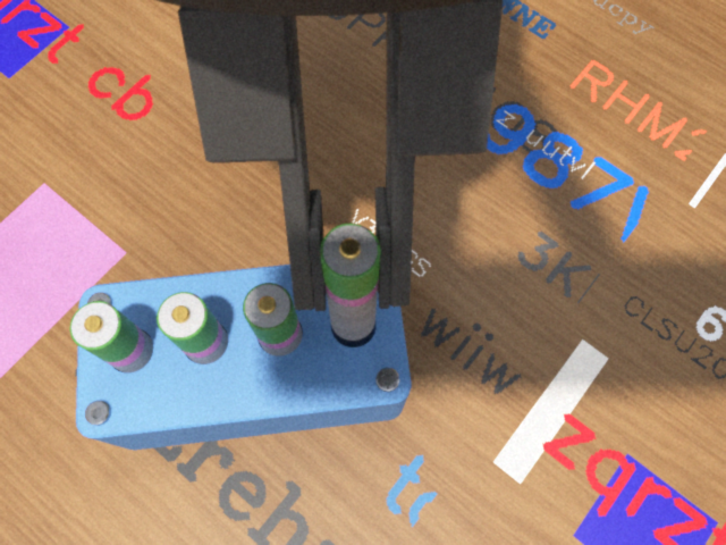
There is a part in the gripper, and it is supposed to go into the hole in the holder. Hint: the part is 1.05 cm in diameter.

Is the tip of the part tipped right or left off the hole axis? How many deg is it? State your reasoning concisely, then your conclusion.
Tip at (352, 319)
30 mm back along its center line: (351, 276)
If it were straight, that would be at (351, 276)
The difference has a component of 0.0 px right
At about 5.18 px/mm, that's 0.0 / 5.18 = 0.0 mm
Its top leans asin(0.0 / 30) = 0° that way
Answer: 0°

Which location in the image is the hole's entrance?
(353, 325)

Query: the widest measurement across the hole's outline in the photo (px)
45 px

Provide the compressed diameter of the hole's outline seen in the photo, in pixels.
44 px

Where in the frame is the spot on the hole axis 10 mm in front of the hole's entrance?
(353, 313)

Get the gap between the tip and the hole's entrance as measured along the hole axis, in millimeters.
4.9 mm

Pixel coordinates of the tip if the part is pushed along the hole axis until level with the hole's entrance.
(353, 324)

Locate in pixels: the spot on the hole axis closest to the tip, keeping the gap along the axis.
(353, 319)
